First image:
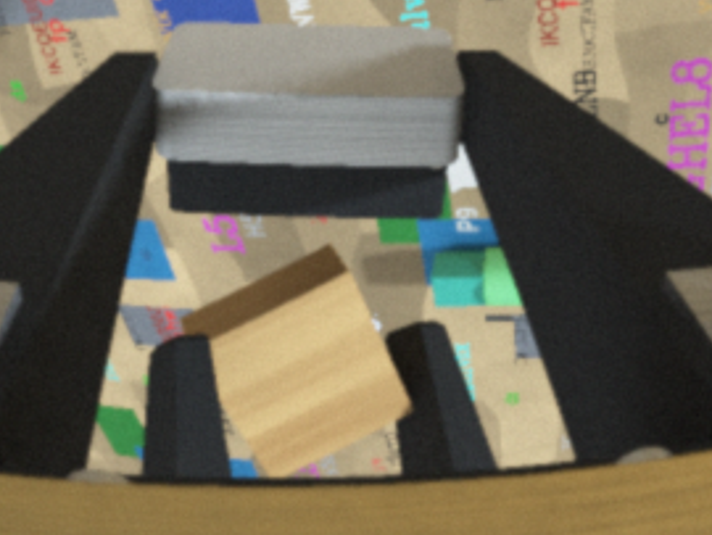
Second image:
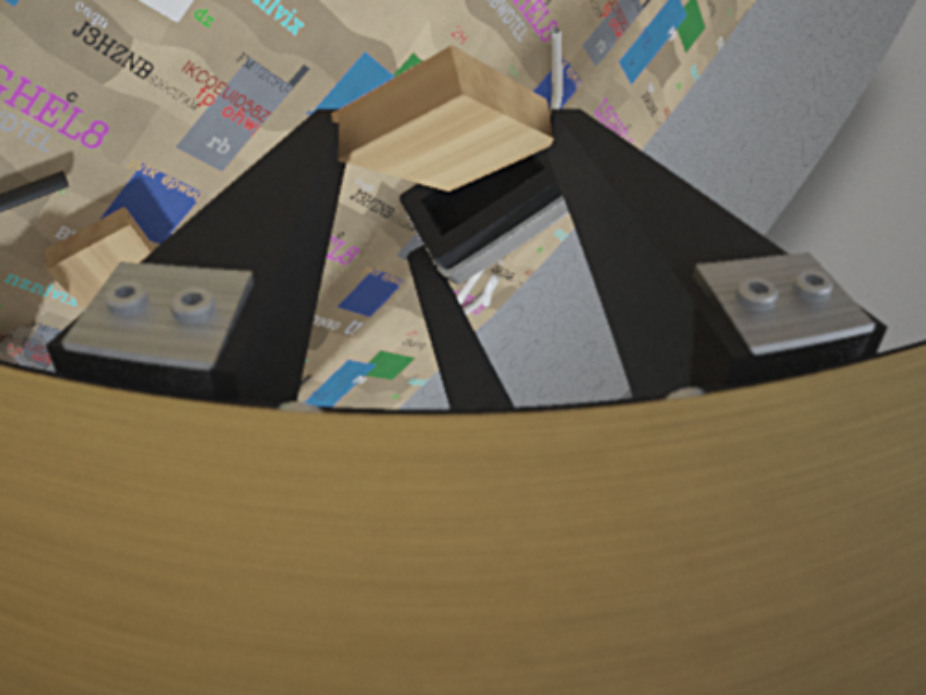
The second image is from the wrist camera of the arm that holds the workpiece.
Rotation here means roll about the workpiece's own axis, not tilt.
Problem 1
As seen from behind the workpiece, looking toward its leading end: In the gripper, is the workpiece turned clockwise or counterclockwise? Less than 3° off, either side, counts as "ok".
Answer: counterclockwise
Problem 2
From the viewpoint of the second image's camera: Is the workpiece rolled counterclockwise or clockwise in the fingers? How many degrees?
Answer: counterclockwise, 14°
